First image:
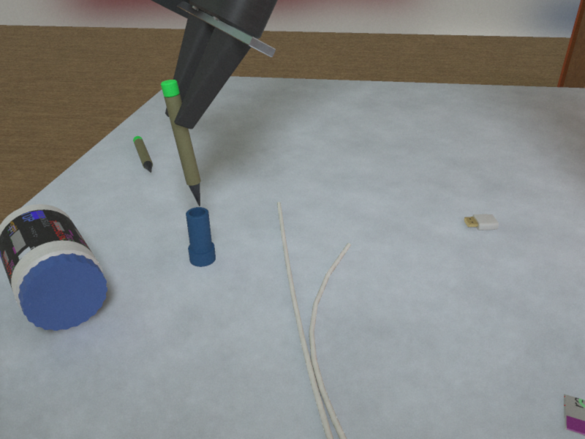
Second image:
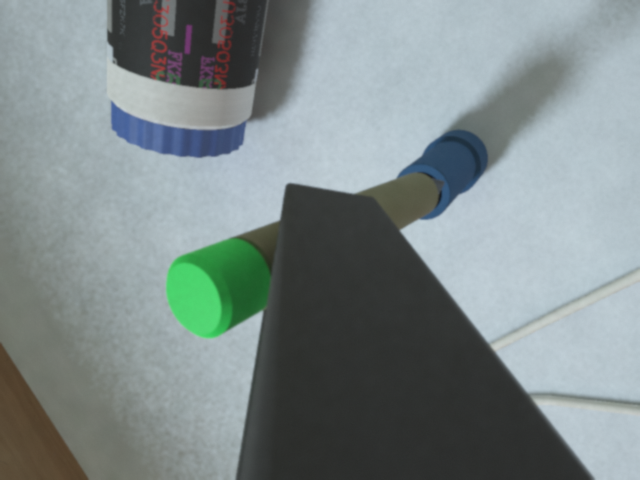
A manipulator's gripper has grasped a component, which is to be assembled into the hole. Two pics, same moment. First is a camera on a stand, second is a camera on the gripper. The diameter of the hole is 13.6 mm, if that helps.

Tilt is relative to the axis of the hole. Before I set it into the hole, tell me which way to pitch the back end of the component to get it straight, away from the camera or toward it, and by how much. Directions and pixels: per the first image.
Toward the camera by 3.2°
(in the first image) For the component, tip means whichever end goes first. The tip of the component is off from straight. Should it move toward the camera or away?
away
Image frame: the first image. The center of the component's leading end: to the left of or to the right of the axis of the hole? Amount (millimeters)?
2.7 mm right
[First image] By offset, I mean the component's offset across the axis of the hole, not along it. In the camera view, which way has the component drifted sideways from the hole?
To the right
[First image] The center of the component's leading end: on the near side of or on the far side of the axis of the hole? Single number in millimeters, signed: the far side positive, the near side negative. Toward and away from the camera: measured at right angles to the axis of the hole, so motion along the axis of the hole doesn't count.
8.0
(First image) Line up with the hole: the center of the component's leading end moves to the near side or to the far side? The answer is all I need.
Near side
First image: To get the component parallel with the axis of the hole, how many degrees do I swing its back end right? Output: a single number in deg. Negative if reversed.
6.5
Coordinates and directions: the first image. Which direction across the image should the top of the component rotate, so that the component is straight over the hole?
Right
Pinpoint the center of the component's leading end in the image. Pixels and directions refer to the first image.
x=199, y=205
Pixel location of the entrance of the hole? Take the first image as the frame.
x=197, y=212
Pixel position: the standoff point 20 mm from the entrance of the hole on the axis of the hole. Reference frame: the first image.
x=194, y=191
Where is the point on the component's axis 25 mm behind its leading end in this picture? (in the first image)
x=193, y=179
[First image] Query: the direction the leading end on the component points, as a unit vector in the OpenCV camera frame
[0.13, 0.86, 0.49]
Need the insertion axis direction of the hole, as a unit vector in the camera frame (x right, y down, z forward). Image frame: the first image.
[0.00, 0.85, 0.52]
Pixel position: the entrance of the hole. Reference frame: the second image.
x=421, y=192
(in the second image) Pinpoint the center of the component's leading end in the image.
x=442, y=182
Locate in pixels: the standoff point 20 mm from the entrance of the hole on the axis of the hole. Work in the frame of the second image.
x=399, y=212
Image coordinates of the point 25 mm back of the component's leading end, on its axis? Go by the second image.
x=413, y=196
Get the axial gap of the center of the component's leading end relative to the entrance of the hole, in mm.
1.5
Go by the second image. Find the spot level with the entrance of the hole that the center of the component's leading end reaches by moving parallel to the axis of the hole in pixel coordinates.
x=444, y=181
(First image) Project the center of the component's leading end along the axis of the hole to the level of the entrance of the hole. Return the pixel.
x=199, y=207
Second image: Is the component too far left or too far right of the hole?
right
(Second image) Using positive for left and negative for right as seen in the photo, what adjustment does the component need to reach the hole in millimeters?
+6.9 mm
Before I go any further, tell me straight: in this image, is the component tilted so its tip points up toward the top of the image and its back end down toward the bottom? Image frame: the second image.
No
